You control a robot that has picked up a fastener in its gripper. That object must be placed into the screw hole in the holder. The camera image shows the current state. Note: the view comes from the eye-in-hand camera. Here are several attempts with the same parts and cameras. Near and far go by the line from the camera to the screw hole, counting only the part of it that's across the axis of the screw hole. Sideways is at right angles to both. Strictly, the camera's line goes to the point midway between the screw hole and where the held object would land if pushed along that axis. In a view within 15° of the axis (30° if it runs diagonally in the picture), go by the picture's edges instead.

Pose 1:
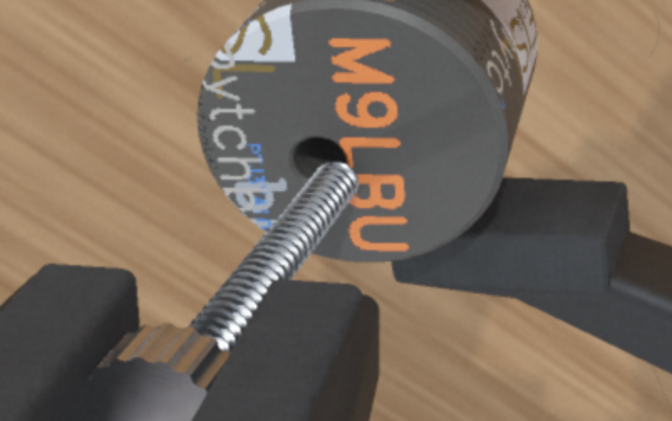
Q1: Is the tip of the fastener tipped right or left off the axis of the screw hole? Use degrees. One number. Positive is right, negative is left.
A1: 6.8
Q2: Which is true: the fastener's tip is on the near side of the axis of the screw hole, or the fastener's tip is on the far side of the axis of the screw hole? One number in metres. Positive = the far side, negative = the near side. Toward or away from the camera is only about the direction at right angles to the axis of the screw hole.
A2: 0.0009
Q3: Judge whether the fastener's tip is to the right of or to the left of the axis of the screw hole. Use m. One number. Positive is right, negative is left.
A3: 0.0033
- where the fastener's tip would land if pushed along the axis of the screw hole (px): (339, 177)

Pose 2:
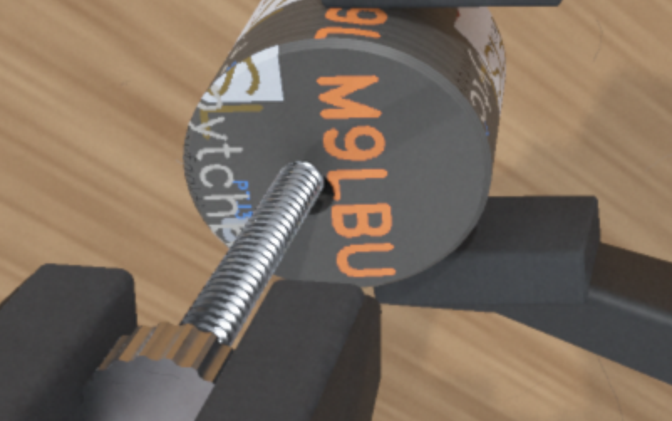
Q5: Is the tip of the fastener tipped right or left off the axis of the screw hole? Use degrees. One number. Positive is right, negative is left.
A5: 6.0
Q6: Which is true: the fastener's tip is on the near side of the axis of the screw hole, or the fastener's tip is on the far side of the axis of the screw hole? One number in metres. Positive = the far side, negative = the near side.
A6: -0.0040
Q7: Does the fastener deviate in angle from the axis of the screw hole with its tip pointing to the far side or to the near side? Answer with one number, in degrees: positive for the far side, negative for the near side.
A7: 0.8
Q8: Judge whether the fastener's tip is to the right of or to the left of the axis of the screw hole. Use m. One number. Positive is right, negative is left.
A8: -0.0014
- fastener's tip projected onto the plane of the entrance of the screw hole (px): (305, 169)
